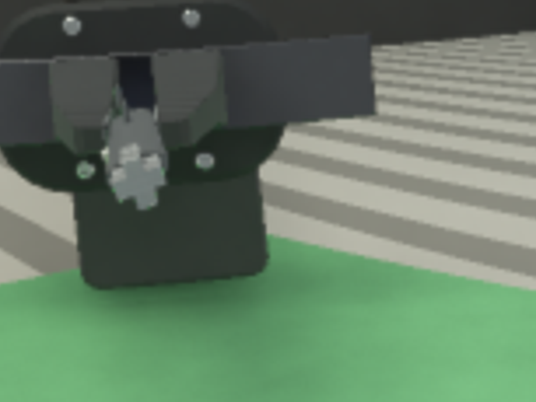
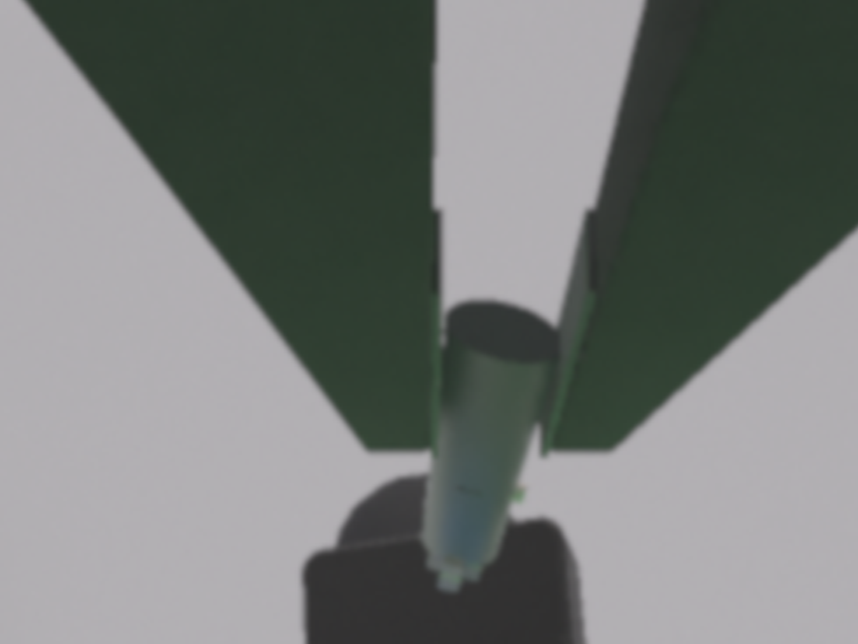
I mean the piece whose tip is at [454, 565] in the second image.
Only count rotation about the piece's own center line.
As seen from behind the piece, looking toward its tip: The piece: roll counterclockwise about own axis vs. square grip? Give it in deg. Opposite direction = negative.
-16

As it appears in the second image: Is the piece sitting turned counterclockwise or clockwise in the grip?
clockwise
